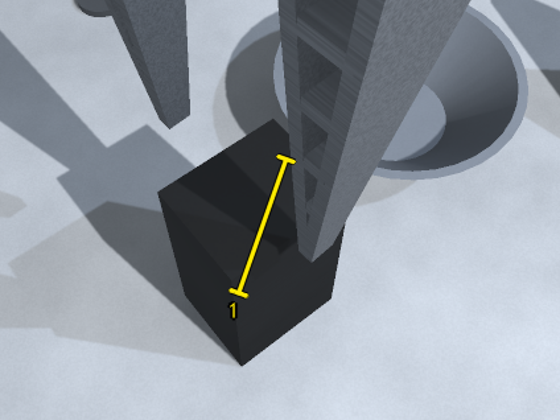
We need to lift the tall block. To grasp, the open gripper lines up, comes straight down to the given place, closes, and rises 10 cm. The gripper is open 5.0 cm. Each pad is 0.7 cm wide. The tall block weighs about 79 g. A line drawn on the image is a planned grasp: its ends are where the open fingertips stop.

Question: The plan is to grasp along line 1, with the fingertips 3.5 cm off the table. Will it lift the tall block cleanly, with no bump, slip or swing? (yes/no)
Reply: no
